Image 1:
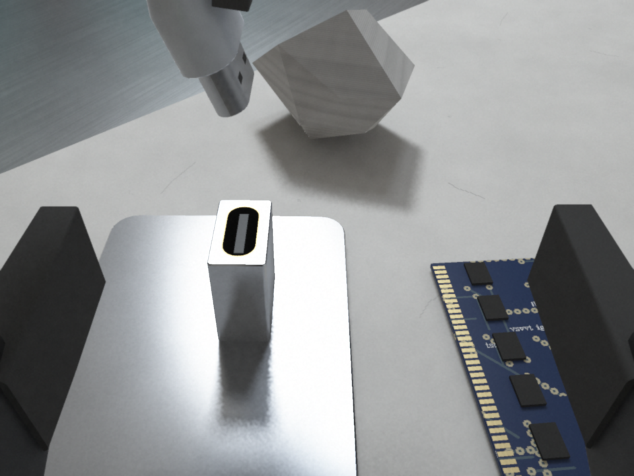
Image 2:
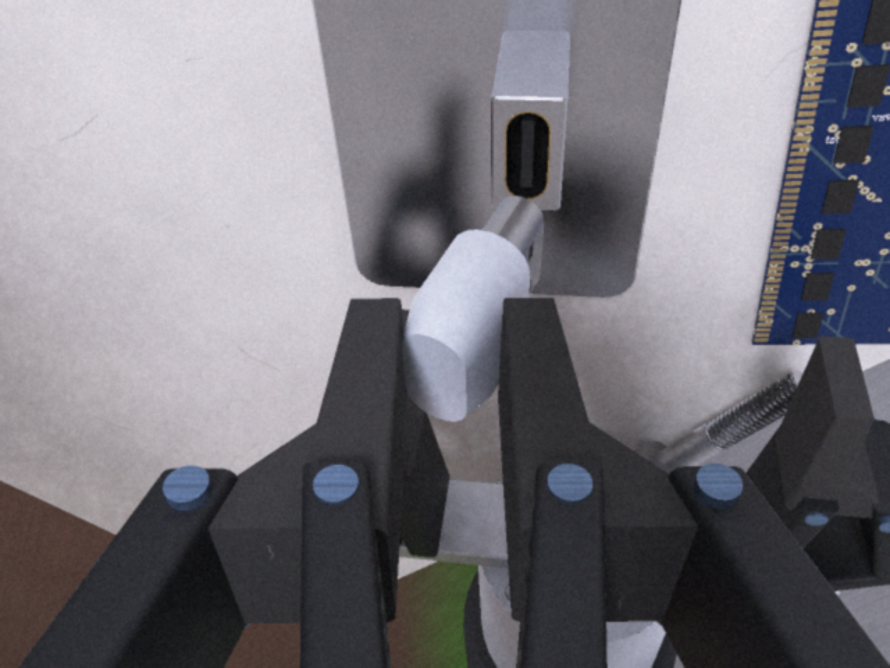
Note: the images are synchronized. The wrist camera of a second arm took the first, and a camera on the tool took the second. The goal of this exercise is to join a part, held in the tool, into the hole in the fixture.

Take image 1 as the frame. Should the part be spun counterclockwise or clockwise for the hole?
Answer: Counterclockwise
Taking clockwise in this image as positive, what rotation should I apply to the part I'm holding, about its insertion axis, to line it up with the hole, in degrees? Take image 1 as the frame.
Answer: -2°
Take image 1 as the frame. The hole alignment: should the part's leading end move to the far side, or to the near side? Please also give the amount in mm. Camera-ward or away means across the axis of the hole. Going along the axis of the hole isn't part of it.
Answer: 6.3 mm to the near side
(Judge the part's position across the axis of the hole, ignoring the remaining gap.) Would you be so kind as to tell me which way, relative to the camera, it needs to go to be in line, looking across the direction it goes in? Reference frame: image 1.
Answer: Toward the camera
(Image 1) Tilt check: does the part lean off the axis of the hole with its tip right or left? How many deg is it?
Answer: 20 degrees right
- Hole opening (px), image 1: x=241, y=230
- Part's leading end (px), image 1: x=236, y=93
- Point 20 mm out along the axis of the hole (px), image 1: x=235, y=163
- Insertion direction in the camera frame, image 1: [-0.01, 0.76, 0.65]
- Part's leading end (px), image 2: x=520, y=241
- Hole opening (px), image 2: x=527, y=157
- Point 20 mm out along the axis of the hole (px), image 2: x=520, y=219
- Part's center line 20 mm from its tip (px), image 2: x=466, y=328
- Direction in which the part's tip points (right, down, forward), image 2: [0.44, -0.70, 0.56]
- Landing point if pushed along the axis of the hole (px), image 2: x=531, y=127
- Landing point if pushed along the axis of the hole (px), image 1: x=246, y=214
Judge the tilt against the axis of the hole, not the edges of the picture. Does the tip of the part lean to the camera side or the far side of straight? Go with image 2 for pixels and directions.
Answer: It leans to the camera side, by 5°.
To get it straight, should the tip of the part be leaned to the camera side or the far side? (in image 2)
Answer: Lean it 5° to the far side.
